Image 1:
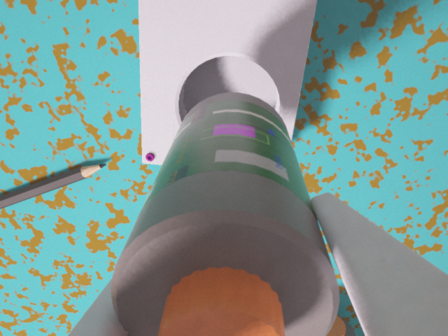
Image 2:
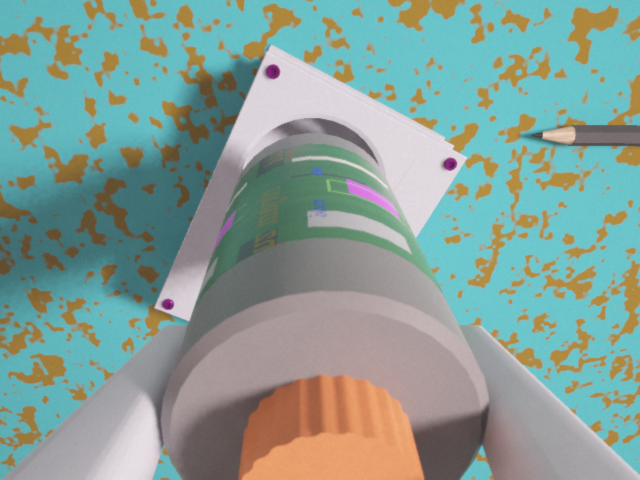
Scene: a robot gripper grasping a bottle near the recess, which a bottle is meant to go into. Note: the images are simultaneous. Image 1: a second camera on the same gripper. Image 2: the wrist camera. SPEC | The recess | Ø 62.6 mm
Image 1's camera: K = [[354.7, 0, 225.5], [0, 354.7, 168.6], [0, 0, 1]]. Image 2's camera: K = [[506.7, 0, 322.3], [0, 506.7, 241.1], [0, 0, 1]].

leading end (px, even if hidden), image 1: (233, 146)
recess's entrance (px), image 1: (228, 108)
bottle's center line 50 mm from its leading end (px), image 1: (230, 197)
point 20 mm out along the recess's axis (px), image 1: (227, 119)
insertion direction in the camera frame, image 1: [0.04, -0.45, 0.89]
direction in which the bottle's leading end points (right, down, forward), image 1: [0.04, -0.44, 0.89]
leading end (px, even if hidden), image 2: (312, 211)
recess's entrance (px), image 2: (311, 189)
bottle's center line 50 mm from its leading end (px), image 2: (317, 281)
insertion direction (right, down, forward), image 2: [-0.04, -0.42, 0.90]
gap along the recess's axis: 44.1 mm
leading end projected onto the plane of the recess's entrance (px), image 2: (310, 173)
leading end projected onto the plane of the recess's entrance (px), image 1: (234, 118)
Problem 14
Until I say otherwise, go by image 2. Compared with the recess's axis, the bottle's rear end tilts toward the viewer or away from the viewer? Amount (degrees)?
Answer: 0°
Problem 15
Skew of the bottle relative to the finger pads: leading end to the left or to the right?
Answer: left
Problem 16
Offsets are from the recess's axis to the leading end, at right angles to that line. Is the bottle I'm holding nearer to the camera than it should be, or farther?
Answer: It's nearer than it should be.
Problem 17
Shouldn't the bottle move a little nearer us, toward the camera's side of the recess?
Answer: No
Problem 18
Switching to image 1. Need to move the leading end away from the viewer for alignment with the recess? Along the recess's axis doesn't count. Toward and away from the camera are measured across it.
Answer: no
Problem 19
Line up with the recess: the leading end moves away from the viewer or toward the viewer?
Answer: toward
